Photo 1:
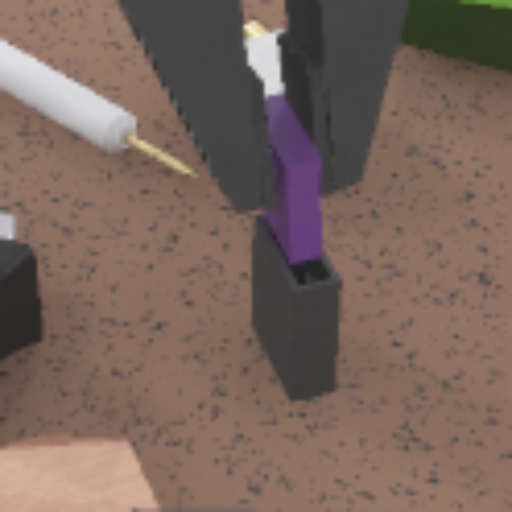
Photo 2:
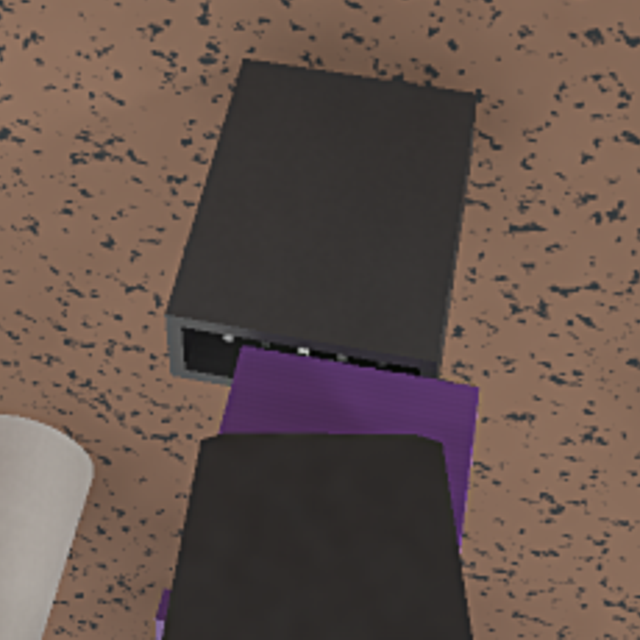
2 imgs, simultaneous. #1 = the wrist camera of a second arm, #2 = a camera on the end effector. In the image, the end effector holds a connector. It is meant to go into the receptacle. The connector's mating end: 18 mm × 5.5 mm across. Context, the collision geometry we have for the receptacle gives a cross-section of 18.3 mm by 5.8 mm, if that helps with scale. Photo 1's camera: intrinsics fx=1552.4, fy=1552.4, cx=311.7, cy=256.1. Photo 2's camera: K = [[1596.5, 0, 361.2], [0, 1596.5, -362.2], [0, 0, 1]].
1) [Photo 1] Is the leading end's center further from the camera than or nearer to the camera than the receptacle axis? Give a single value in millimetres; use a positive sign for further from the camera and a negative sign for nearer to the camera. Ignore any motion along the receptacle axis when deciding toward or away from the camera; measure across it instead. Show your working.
Photo 1: leading end at (288, 229), receptacle at (296, 247)
Photo 2: leading end at (359, 385), receptacle at (299, 369)
Let g be the gap along the axis, d the offset away from photo 1's camera, and s the offset to the right in photo 1
s ≈ -1.4 mm
In photo 1 it looks 3.1 mm out along the axis: 0.77 g + 0.63 d = 3.1
In photo 2 it looks 4.6 mm across the axis (right is positive): 0.97 d - 0.23 s = 4.6
Solving: g = 0.4 mm, d = 4.4 mm
Answer: 4.4
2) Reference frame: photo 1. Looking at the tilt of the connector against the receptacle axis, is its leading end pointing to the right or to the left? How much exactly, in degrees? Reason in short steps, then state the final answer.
Leading end at (288, 229)
20 mm back along its center line: (283, 133)
If it were straight, that would be at (291, 131)
The difference has a component of 8.2 px to the left
At about 6.26 px/mm, that's 8.2 / 6.26 = 1.3 mm
Its rear end leans asin(1.3 / 20) = 4° that way, so its leading end points to the right
Answer: right, 4°
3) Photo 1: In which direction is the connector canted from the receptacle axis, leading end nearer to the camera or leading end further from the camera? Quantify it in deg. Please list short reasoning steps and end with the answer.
Leading end at (288, 229)
20 mm back along its center line: (283, 133)
If it were straight, that would be at (291, 131)
The difference has a component of 1.7 px nearer to the camera
At about 3.6 px/mm, that's 1.7 / 3.6 = 0.5 mm
Its rear end leans asin(0.5 / 20) = 1° that way, so its leading end points further from the camera
Answer: further, 1°
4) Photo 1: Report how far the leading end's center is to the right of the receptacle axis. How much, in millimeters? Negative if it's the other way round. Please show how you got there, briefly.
Leading end at (288, 229), receptacle at (296, 247)
Gap along the axis ≈ 0.3 mm
Pushed straight in, it lands at (288, 230)
Its miss has a component of 8.4 px to the left
Scale that way ≈ 5.98 px/mm
Offset = 8.4 / 5.98 = 1.4 mm
Answer: -1.4
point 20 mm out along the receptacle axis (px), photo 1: (300, 149)
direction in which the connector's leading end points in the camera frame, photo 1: [0.03, 0.76, 0.65]
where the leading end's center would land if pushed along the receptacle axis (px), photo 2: (360, 381)
